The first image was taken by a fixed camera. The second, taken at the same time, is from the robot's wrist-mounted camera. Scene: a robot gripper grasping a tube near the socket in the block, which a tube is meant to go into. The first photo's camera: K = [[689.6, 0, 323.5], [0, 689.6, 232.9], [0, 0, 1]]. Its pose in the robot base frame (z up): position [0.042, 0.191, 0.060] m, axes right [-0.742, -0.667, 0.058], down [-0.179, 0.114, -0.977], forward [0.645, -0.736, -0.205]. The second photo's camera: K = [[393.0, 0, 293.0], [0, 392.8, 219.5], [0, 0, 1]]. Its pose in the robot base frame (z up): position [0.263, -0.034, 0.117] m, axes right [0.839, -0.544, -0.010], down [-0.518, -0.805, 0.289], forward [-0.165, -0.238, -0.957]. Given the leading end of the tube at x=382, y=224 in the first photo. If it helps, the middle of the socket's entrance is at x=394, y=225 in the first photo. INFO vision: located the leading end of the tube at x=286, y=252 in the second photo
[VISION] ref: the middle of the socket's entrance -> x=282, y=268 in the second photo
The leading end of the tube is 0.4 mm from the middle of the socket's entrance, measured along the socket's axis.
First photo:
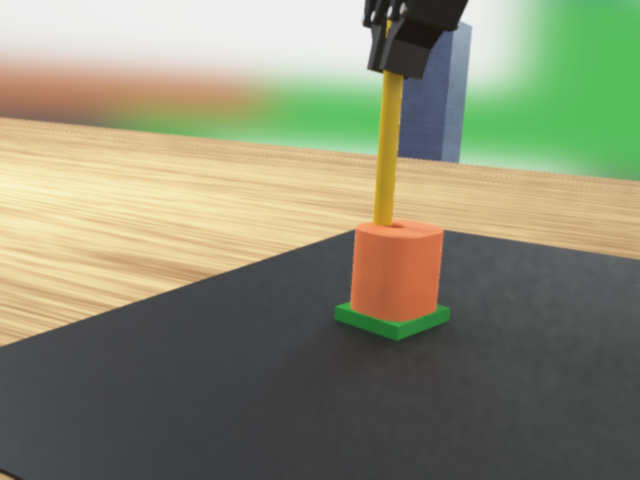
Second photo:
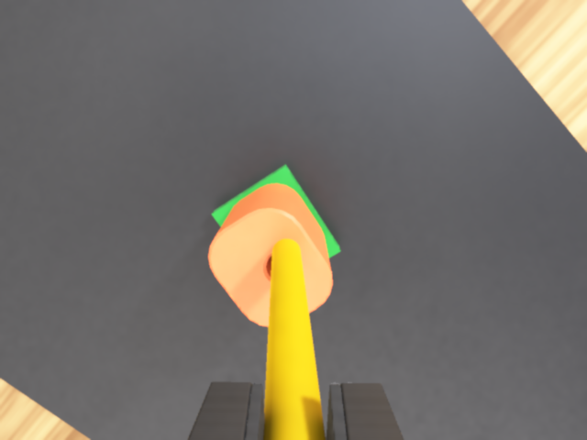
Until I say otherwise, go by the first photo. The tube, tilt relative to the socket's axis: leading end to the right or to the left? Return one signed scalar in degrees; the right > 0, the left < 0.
+0.2
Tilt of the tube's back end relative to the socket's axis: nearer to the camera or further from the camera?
Further
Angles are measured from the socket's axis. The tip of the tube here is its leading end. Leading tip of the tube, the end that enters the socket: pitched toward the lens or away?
Toward the lens
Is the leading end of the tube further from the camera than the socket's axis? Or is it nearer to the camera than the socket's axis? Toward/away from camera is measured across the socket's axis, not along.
Nearer
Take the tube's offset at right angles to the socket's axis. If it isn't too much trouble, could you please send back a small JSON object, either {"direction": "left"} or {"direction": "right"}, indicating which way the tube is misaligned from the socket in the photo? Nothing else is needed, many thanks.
{"direction": "left"}
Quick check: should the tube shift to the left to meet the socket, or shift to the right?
It should shift to the right.
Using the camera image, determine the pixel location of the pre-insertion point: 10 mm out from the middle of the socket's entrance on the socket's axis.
x=396, y=204
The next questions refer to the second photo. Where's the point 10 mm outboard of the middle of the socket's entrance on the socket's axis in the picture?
x=281, y=281
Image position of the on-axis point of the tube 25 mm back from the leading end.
x=287, y=288
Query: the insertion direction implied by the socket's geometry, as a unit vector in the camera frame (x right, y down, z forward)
[0.01, -0.29, 0.96]
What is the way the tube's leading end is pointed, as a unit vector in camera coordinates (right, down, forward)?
[-0.03, -0.30, 0.95]
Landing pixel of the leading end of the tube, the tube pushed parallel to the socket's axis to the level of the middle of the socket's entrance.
x=286, y=251
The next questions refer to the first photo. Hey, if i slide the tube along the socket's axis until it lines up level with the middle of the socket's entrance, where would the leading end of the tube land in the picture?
x=382, y=224
